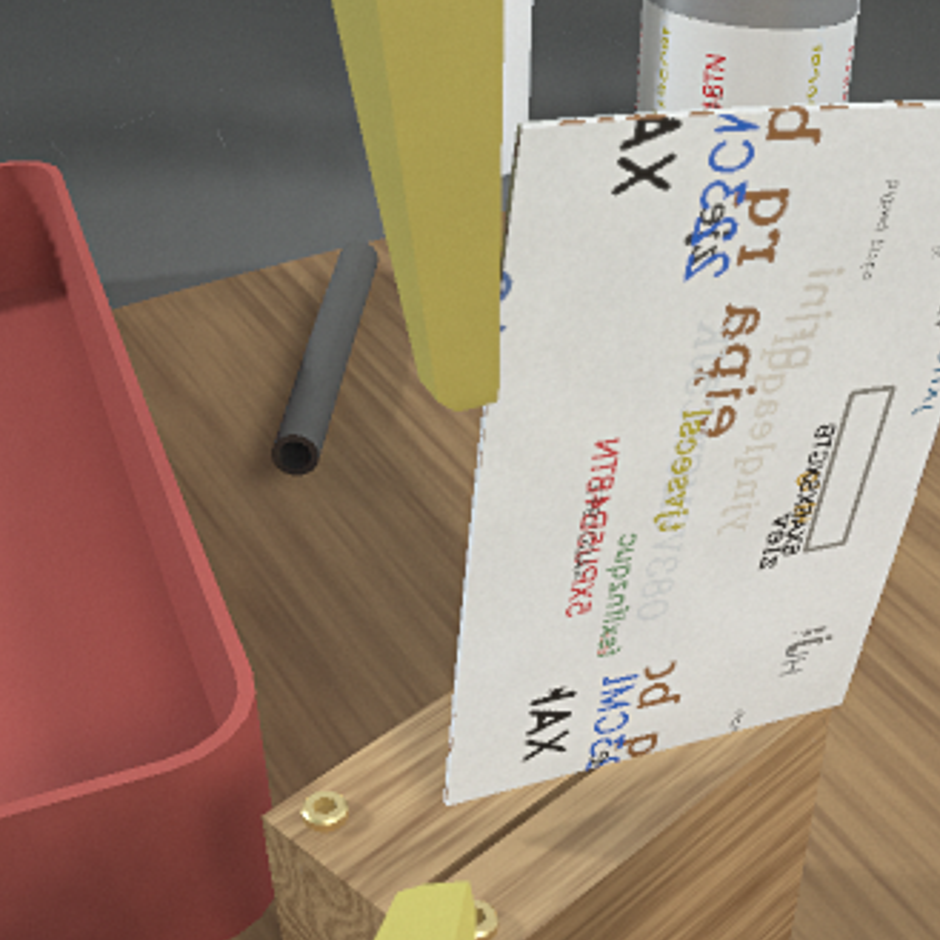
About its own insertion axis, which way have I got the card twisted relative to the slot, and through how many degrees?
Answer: Clockwise, through 23.1 degrees.
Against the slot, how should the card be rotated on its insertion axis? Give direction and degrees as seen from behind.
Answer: Anticlockwise 23.1°
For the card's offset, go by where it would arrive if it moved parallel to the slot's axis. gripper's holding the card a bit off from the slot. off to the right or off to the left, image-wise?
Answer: to the right
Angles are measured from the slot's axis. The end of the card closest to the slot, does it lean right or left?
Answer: It leans left.
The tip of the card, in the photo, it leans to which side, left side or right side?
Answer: left
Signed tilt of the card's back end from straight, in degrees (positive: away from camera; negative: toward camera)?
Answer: -5.5°
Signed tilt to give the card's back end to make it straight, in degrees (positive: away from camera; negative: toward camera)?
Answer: +5.5°
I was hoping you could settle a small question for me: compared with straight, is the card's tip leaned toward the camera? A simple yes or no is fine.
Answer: No
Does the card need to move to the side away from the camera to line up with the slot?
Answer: No
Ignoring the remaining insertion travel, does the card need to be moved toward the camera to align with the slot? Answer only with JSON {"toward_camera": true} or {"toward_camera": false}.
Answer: {"toward_camera": true}
